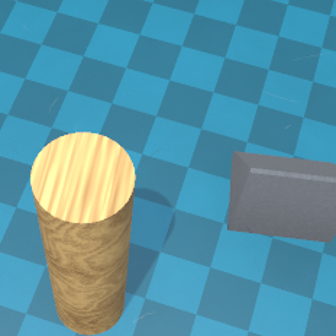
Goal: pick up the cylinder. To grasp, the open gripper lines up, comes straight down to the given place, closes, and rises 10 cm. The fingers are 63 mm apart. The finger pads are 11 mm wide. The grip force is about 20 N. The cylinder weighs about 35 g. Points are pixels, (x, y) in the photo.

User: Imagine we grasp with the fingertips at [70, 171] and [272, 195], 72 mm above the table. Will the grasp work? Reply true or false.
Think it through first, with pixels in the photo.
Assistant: Way in: a finger hits the cylinder at [60, 137].
Answer: false
